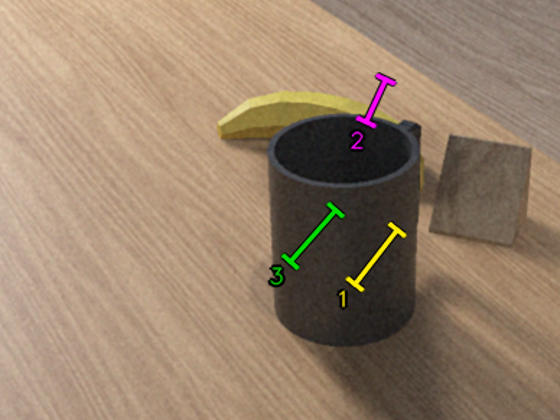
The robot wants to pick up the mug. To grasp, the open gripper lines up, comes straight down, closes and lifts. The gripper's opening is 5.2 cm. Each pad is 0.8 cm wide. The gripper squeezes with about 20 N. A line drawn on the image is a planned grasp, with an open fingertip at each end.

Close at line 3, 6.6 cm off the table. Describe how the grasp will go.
It's held firmly, and lifts cleanly.
